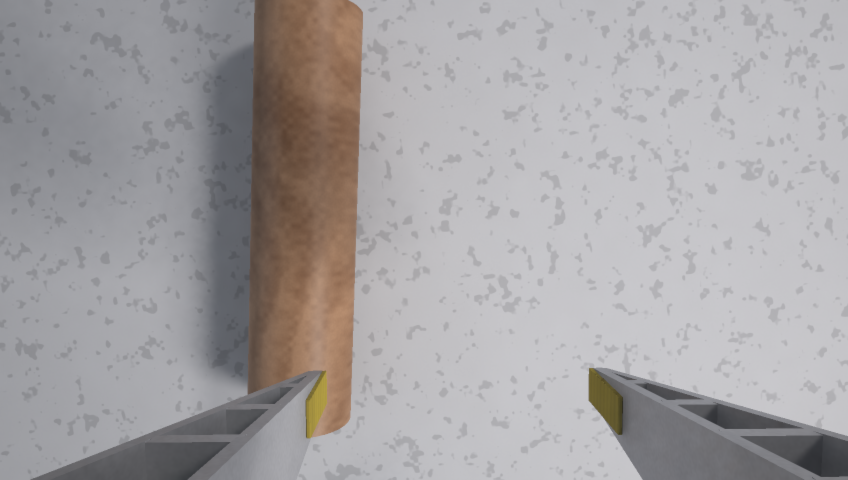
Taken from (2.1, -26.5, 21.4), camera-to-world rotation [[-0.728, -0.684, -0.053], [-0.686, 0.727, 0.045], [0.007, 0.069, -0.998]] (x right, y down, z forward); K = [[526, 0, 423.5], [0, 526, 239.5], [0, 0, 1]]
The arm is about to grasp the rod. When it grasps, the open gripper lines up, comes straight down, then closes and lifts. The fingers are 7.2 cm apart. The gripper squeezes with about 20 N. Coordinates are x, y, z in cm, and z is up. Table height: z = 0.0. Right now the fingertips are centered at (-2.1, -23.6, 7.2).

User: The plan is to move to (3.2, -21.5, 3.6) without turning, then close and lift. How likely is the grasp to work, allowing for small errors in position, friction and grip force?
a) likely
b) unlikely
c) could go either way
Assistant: b

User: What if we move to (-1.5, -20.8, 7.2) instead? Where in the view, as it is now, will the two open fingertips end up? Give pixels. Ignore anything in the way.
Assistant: (243, 442) and (503, 440)

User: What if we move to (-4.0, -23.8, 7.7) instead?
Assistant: (383, 435) and (652, 432)
